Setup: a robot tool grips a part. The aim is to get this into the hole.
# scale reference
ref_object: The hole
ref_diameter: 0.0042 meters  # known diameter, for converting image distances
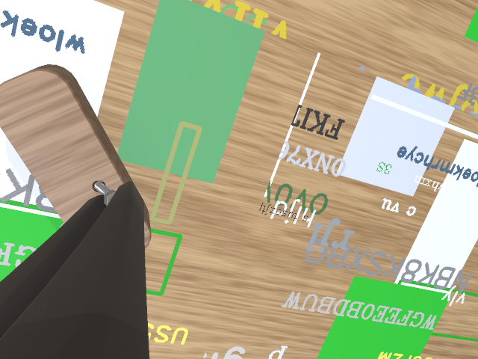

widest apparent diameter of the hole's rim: 14 px
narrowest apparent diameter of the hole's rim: 12 px
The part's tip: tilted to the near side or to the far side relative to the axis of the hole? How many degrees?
far side, 8 deg
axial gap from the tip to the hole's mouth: 0.6 mm
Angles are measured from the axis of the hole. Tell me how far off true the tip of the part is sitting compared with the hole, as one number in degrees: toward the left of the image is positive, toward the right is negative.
17°
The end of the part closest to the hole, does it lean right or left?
It leans left.
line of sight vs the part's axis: 21 deg
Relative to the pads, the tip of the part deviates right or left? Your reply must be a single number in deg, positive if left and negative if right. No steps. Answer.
31
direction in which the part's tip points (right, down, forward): [-0.55, -0.24, 0.80]
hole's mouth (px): (99, 186)
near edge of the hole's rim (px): (100, 180)
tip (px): (98, 185)
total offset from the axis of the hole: 0.5 mm
